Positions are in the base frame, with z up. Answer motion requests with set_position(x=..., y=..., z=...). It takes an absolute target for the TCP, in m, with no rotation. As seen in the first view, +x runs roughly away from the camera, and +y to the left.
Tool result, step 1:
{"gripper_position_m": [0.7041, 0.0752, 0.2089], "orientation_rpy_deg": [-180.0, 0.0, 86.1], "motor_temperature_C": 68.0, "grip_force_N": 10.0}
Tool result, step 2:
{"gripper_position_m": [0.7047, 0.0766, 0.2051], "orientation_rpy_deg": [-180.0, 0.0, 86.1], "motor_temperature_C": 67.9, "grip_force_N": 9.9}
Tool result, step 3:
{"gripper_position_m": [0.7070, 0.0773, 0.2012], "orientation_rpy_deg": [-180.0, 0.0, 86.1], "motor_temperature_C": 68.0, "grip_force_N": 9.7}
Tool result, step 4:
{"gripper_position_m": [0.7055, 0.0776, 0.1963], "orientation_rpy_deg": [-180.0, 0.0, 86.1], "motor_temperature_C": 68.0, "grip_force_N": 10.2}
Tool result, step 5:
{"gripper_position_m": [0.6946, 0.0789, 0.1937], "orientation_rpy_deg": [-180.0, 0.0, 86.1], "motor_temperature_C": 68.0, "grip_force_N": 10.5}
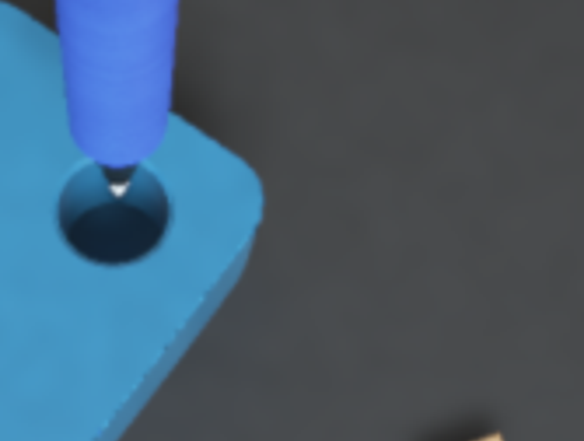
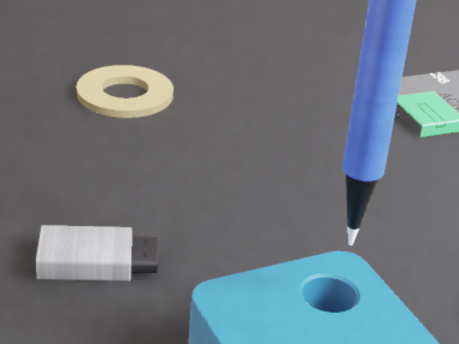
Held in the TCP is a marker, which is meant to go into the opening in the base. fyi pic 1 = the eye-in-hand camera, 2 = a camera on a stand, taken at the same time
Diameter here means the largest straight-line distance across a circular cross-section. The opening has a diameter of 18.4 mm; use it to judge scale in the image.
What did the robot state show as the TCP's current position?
[0.6946, 0.0789, 0.1937]
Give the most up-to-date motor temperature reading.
68.0 C
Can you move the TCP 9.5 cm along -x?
set_position(x=0.5996, y=0.0789, z=0.1937)
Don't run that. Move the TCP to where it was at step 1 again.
set_position(x=0.7041, y=0.0752, z=0.2089)
